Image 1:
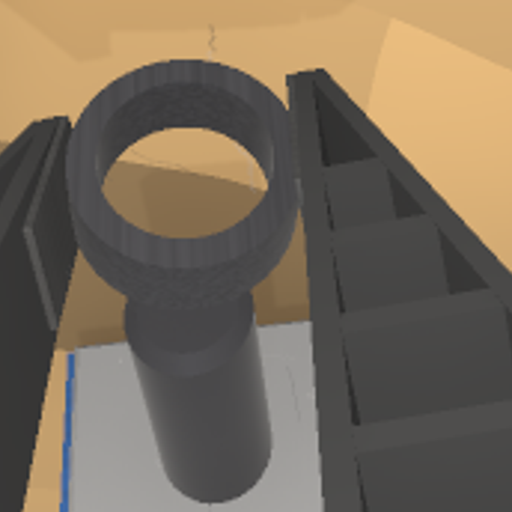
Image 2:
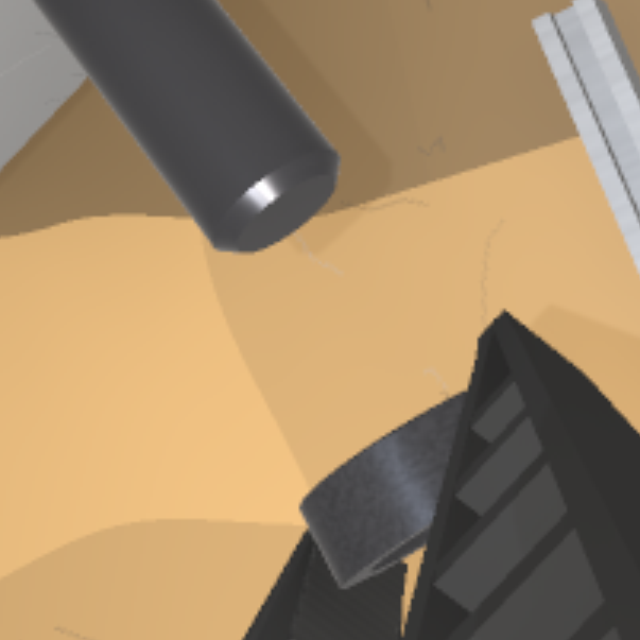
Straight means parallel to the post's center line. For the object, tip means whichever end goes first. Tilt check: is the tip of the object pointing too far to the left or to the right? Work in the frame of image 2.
right

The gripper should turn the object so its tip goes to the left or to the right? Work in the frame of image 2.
So the tip goes to the left.

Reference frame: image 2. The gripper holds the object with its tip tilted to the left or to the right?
The tip is tilted to the right.

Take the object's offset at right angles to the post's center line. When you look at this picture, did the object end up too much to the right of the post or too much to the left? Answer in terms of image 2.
left

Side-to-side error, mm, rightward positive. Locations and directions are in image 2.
-4 mm

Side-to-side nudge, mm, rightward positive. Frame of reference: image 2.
4 mm

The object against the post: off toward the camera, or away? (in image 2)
toward the camera

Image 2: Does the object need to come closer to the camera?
No.

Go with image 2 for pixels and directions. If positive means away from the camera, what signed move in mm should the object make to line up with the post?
+3 mm
